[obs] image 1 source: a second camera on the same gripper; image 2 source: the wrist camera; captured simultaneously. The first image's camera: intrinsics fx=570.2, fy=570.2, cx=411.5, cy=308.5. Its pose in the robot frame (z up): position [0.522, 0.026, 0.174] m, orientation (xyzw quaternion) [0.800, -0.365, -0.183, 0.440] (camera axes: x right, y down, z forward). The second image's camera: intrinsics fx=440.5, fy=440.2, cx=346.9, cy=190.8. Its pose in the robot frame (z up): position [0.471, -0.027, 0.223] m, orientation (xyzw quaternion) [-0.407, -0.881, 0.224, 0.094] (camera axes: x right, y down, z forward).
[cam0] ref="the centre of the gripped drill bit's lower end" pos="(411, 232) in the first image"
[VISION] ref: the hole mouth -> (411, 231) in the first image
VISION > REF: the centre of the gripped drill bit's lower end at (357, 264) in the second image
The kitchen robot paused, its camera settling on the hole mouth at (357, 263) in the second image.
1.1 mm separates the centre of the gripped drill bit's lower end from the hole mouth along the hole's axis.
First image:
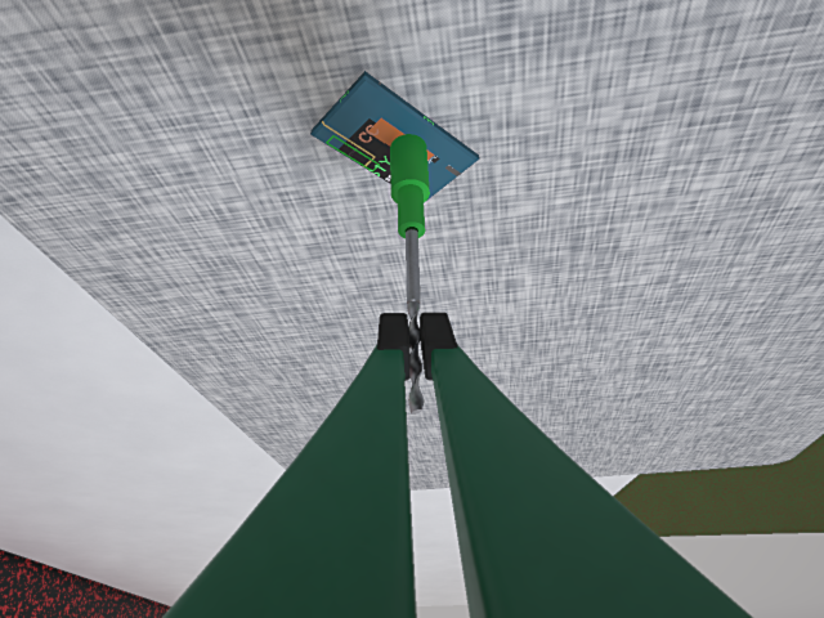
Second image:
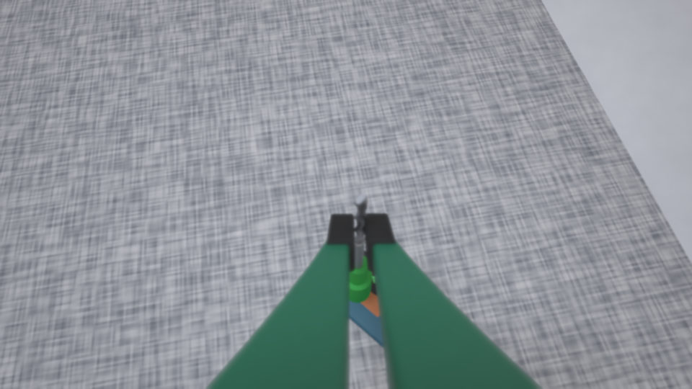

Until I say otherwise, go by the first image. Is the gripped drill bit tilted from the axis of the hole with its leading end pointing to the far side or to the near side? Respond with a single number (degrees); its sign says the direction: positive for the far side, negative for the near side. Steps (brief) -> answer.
Leading end at (411, 232)
50 mm back along its center line: (415, 388)
If it were straight, that would be at (417, 390)
The difference has a component of 1.9 px to the near side
At about 1.76 px/mm, that's 1.9 / 1.76 = 1.1 mm
Its tail end leans asin(1.1 / 50) = 1° that way, so its leading end points to the far side
=> 1
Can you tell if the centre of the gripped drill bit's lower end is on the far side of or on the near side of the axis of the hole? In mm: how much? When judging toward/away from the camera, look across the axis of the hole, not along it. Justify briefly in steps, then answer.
The first image: leading end at (411, 232), hole at (411, 231)
The second image: leading end at (357, 264), hole at (357, 263)
Let g be the gap along the axis, d the offset away from the first image's camera, and s the offset to the right in the first image
s ≈ 0.0 mm
In the first image it looks 0.5 mm out along the axis: 0.76 g + 0.65 d = 0.5
In the second image it looks -0.1 mm out along the axis: 0.32 g + 0.94 d - 0.07 s = -0.1
Solving: g = 1.1 mm, d = -0.5 mm
=> near side, 0.5 mm
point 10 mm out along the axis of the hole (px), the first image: (412, 257)
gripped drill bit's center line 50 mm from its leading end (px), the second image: (360, 208)
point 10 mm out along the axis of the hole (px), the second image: (357, 254)
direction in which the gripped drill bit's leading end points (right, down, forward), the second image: [0.01, 0.45, 0.89]
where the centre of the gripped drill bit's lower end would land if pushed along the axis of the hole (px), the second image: (357, 265)
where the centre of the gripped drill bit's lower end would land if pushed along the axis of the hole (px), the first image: (411, 229)
